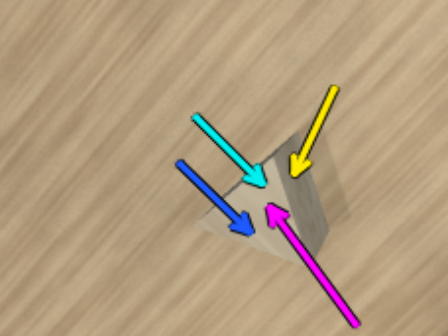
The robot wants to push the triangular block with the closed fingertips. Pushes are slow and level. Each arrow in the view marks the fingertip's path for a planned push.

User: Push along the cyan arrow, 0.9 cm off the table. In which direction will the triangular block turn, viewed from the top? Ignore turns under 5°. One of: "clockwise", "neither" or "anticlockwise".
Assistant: neither
